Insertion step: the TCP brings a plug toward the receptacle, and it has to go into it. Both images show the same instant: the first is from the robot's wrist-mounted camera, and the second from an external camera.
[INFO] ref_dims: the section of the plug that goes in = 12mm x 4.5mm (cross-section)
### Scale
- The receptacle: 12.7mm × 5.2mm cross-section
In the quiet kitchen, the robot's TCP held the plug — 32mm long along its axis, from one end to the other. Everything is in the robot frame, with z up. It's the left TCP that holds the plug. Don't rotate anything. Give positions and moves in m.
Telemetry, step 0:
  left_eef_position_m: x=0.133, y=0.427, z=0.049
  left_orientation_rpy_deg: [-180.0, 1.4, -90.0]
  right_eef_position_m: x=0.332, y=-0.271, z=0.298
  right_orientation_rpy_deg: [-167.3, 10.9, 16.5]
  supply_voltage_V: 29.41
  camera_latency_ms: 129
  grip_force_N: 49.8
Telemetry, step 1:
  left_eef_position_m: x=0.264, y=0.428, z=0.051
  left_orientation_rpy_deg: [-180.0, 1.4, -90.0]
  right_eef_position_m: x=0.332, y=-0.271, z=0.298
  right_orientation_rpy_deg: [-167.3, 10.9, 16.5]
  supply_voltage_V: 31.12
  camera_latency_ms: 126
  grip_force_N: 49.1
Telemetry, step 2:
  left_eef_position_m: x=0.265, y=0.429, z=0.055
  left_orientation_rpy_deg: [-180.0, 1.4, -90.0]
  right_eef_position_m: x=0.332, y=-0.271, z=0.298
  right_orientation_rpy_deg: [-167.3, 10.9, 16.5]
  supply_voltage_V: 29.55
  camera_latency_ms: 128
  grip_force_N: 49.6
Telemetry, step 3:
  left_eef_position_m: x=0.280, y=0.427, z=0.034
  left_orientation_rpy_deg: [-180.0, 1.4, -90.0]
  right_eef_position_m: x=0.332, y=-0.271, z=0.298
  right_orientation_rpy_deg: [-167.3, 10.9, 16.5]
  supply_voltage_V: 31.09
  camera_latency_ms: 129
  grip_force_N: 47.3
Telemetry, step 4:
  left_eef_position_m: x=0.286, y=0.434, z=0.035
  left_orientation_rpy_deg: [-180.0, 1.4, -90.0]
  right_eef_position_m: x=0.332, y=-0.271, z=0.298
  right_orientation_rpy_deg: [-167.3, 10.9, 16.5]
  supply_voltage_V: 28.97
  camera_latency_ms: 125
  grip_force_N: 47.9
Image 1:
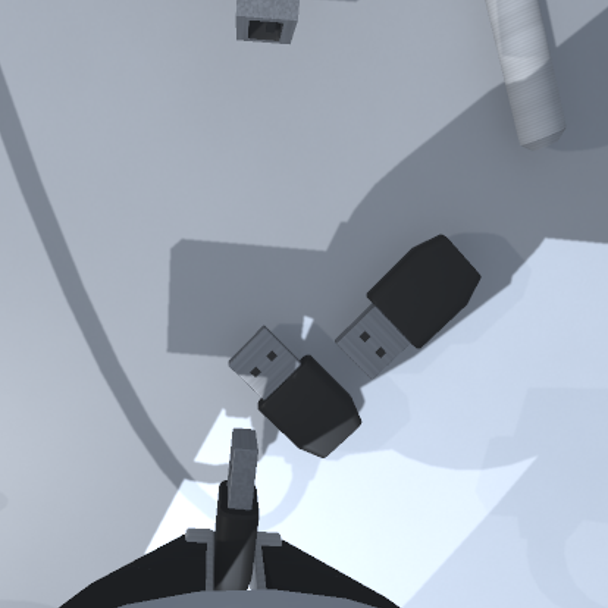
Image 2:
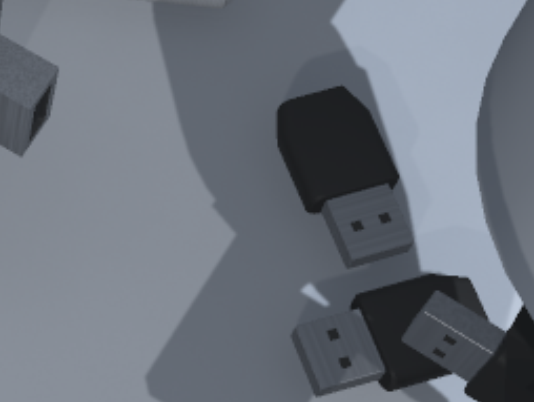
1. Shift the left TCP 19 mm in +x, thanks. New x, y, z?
x=0.305, y=0.434, z=0.035
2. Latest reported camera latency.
125 ms
